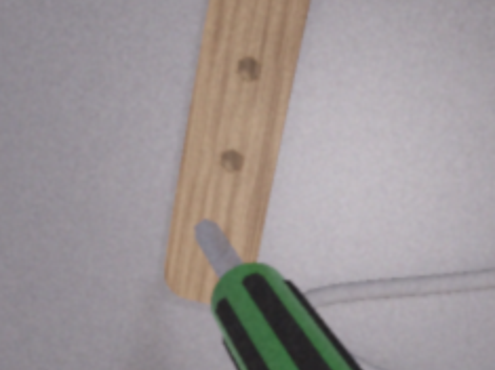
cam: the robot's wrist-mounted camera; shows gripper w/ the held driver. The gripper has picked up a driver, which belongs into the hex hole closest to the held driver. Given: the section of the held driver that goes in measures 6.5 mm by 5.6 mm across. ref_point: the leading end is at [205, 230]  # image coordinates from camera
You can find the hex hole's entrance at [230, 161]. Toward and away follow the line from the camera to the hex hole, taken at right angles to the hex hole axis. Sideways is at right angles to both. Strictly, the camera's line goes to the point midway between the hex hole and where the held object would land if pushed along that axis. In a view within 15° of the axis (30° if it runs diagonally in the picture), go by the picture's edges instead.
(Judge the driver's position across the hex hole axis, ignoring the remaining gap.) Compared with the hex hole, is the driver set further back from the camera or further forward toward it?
Further back
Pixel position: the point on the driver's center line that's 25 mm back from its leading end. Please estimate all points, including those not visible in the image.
[231, 270]
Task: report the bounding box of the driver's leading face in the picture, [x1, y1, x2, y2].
[193, 218, 217, 242]
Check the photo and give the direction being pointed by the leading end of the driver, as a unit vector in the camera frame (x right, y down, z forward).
[-0.38, -0.31, 0.87]
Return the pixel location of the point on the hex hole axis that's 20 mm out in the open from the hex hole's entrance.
[222, 183]
